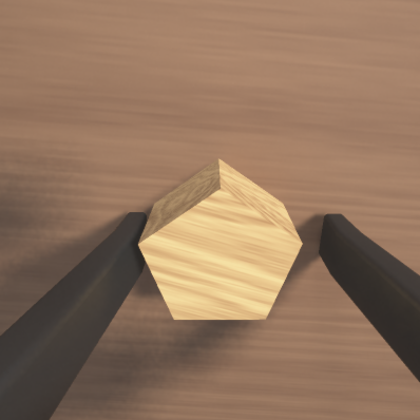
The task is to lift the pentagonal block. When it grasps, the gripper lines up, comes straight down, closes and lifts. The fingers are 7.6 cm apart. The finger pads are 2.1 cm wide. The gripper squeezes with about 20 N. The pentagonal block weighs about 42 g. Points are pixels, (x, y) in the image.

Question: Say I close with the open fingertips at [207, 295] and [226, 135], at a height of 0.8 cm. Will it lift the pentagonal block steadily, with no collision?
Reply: Yes
